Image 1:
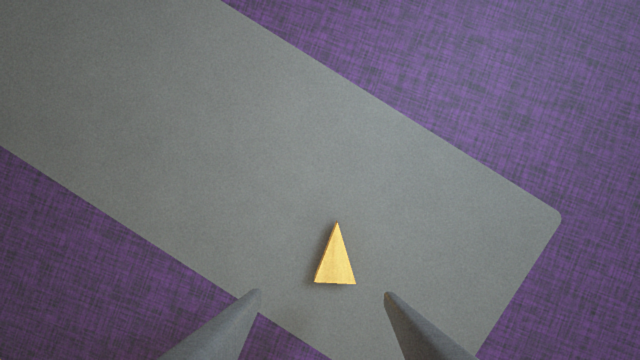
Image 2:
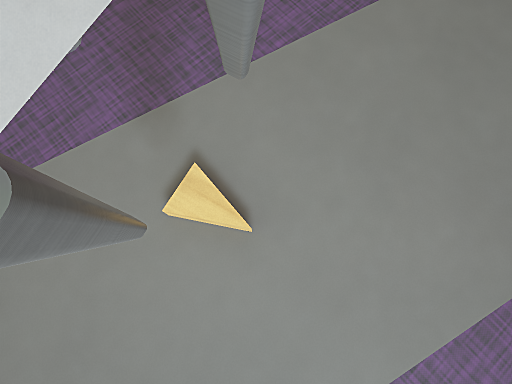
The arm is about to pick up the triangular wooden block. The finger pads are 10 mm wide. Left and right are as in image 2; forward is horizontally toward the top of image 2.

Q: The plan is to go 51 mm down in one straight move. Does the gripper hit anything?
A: No
